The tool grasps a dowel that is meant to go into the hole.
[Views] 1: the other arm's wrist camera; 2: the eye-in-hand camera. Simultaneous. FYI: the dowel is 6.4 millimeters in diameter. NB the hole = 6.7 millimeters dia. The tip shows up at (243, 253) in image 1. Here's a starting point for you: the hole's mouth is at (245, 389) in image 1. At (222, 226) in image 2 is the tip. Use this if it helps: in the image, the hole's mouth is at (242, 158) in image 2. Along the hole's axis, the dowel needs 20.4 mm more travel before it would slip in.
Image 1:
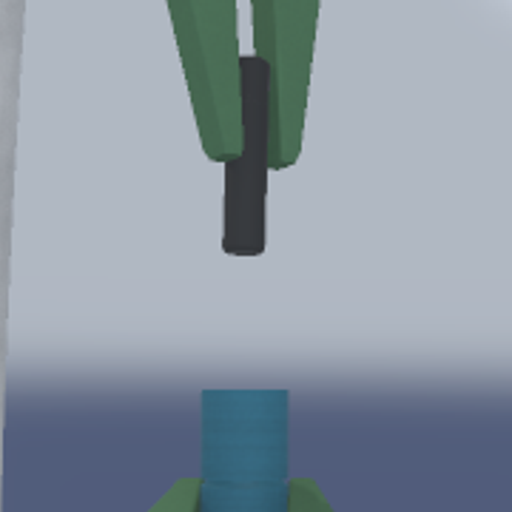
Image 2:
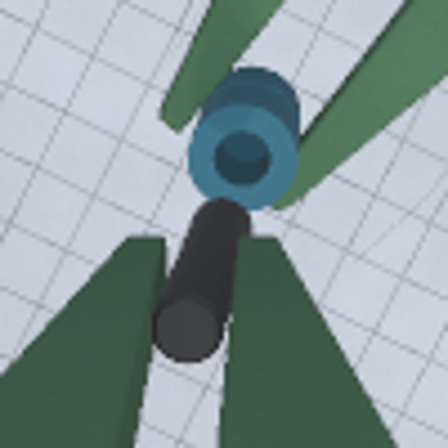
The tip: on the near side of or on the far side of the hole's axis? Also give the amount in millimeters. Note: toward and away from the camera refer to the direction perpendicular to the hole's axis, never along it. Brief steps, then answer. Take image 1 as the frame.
Image 1: tip at (243, 253), hole at (245, 389)
Image 2: tip at (222, 226), hole at (242, 158)
Let g be the gap along the axis, d the offset away from image 1's camera, and s the offset to the right in image 1
s ≈ -0.4 mm
In image 1 it looks 20.4 mm out along the axis: 1.0 g = 20.4
In image 2 it looks 7.3 mm out along the axis: 0.25 g + 0.89 d - 0.38 s = 7.3
Solving: g = 20.4 mm, d = 2.3 mm
Answer: 2.3 mm to the far side
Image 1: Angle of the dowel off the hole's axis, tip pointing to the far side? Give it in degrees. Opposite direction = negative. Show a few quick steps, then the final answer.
Tip at (243, 253)
20 mm back along its center line: (247, 123)
If it were straight, that would be at (244, 122)
The difference has a component of 1.0 px to the far side
At about 1.64 px/mm, that's 1.0 / 1.64 = 0.6 mm
Its tail end leans asin(0.6 / 20) = 2° that way, so its tip points to the near side
Answer: -2
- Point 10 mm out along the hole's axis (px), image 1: (245, 321)
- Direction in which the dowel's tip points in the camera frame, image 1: [-0.02, 0.99, -0.13]
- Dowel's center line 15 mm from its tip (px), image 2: (206, 273)
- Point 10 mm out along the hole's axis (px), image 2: (237, 181)
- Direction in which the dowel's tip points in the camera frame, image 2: [0.05, -0.14, 0.99]
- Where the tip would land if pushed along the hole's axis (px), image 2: (234, 175)
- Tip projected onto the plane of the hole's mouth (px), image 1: (242, 389)
